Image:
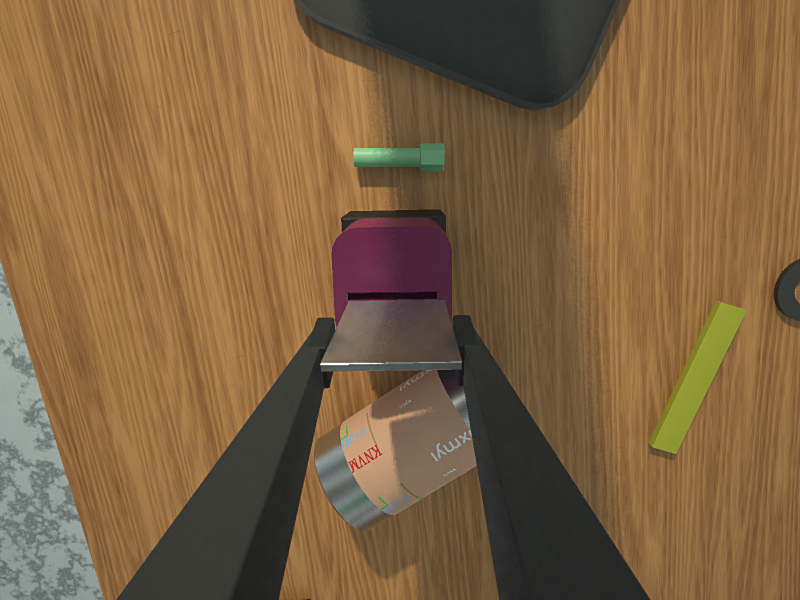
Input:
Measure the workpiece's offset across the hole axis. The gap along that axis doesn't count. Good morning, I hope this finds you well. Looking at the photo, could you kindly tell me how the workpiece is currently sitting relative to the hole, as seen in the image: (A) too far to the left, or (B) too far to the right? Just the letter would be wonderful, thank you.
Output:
B

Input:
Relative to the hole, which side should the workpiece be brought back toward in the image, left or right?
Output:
Left

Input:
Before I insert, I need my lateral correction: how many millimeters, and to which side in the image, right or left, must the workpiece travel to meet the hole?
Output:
2 mm, left

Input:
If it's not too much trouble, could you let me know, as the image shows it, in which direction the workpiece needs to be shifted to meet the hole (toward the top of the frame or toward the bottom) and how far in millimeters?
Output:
Toward the bottom of the frame, 2 mm

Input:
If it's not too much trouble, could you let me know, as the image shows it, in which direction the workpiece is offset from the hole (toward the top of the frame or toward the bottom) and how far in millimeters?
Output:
Toward the top of the frame, 2 mm

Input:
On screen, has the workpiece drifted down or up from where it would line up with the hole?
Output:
Up
